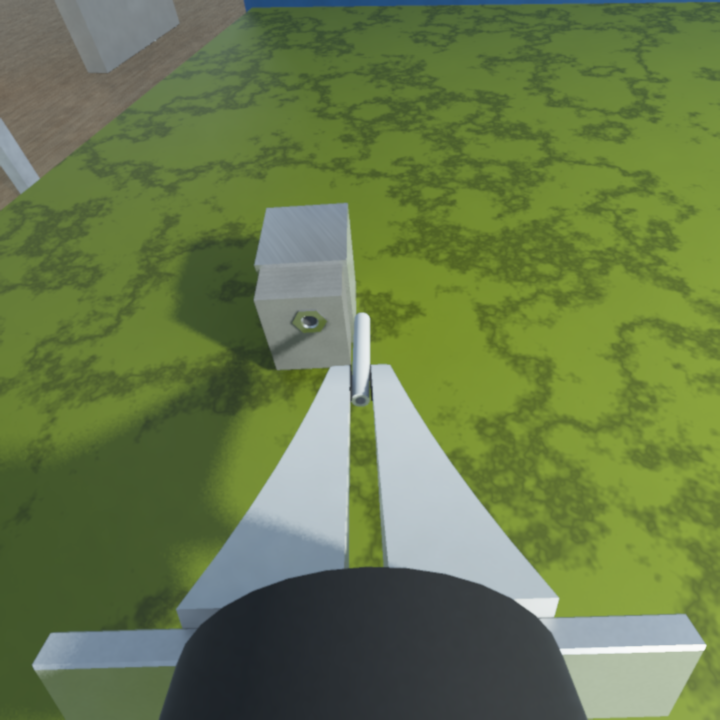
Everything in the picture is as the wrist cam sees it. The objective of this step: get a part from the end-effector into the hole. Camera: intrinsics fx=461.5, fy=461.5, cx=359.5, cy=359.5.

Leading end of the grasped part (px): [361, 319]
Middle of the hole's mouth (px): [309, 322]
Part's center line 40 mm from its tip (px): [360, 384]
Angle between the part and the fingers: 14°
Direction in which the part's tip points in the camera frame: [0.01, -0.66, 0.75]
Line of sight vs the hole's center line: 46°
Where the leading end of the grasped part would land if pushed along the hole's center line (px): [361, 297]
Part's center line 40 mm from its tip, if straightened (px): [362, 396]
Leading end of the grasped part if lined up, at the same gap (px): [307, 343]
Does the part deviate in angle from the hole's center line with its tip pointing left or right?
Right
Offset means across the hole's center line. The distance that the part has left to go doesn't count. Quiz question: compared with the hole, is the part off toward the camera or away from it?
Toward it
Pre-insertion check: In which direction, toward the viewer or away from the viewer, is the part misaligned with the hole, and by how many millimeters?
Toward the viewer, 17 mm
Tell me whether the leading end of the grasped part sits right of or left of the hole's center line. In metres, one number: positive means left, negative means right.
-0.023
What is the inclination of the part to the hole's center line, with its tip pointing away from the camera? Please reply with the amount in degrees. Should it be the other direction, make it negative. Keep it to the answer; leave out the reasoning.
9
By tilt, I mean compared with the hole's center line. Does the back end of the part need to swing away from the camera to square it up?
Yes
